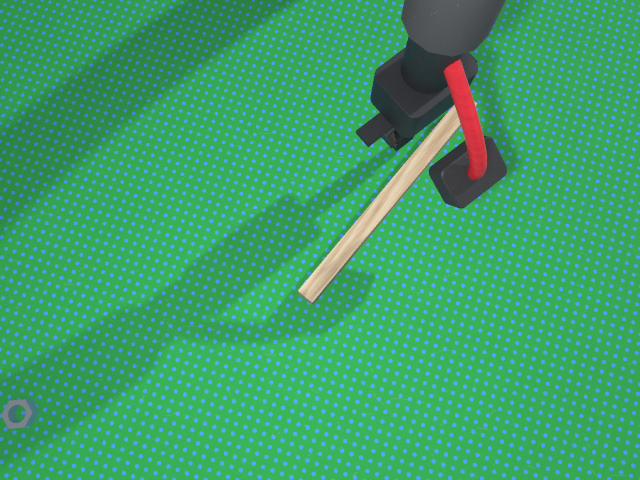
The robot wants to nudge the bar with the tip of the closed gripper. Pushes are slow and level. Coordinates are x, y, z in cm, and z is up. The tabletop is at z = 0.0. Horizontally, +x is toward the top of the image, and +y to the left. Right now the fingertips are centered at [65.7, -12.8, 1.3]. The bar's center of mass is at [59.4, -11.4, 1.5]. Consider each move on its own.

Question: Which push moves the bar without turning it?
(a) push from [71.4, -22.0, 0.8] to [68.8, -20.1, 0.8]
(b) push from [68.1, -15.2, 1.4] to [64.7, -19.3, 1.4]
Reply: (a)

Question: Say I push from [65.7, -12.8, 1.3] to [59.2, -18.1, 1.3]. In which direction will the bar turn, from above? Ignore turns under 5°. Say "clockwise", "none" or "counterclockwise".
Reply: clockwise

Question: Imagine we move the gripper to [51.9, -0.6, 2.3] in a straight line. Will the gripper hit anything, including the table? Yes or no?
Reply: No

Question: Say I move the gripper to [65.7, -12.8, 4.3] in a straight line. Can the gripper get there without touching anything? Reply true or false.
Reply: true
